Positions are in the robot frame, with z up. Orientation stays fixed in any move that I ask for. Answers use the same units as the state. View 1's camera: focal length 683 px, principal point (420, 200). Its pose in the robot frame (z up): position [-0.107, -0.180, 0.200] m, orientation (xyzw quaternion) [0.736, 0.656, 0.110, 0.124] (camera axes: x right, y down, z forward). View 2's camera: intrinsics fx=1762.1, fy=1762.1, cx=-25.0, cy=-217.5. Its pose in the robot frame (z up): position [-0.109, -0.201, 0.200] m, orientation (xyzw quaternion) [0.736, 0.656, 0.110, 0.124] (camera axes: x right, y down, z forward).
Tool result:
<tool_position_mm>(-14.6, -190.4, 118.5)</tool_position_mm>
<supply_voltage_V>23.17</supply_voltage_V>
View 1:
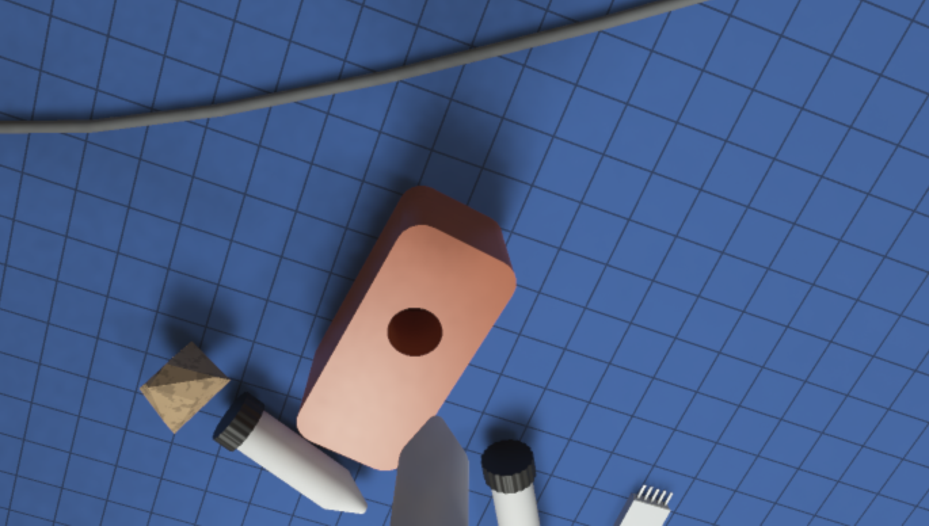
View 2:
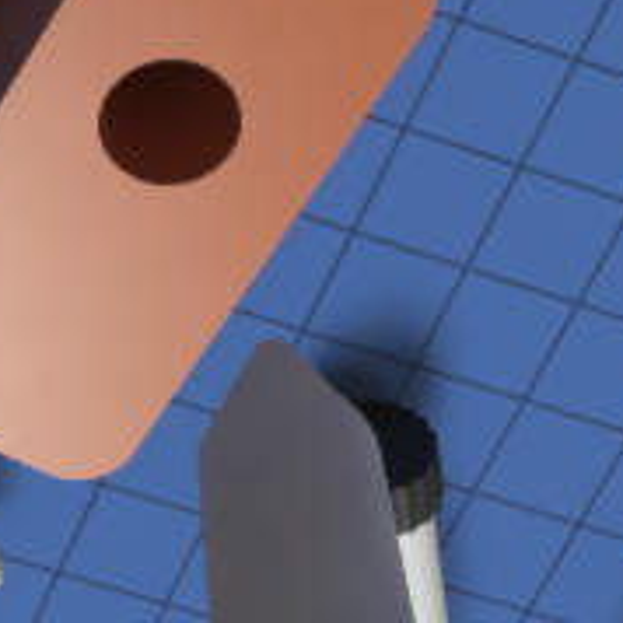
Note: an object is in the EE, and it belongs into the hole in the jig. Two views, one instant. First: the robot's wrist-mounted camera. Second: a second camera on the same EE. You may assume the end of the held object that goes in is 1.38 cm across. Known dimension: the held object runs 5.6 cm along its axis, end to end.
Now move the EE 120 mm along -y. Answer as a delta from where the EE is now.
(0.0, -120.0, 0.0)
